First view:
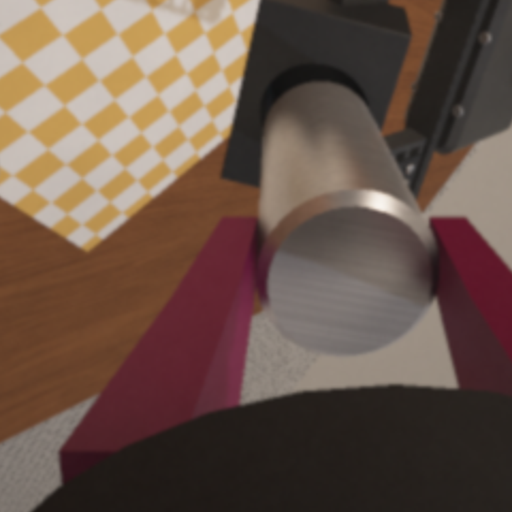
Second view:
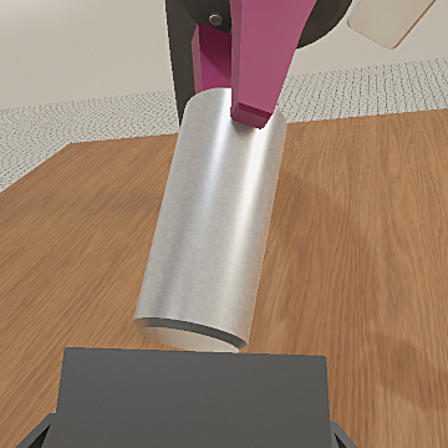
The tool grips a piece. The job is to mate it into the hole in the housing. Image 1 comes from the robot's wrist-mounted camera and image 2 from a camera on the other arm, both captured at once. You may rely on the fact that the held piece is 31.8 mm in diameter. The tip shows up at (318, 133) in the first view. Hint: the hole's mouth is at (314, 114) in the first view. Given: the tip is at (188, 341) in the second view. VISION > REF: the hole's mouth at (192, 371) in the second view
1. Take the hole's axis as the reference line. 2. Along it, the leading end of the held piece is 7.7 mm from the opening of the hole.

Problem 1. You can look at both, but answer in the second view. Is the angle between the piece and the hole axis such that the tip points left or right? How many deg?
Left, 10°

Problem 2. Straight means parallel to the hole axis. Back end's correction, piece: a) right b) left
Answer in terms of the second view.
b

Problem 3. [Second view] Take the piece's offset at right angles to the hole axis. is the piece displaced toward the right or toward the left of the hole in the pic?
toward the left

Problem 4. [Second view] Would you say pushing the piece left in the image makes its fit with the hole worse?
Yes

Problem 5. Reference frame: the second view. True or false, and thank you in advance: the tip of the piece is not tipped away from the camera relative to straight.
False

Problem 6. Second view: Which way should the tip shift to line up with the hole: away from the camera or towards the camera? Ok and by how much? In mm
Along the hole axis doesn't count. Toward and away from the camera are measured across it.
Away, 2 mm

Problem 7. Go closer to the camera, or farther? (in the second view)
Farther.

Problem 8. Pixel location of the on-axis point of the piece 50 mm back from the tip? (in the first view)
(337, 218)

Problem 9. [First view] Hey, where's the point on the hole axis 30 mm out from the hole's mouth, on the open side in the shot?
(305, 168)

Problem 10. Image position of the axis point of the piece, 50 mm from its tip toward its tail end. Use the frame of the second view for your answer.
(223, 178)

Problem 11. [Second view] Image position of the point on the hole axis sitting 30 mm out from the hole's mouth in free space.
(196, 270)

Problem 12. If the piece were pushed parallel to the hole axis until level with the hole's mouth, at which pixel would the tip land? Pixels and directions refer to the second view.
(187, 369)

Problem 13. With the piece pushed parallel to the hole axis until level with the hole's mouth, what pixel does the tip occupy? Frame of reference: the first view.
(320, 120)
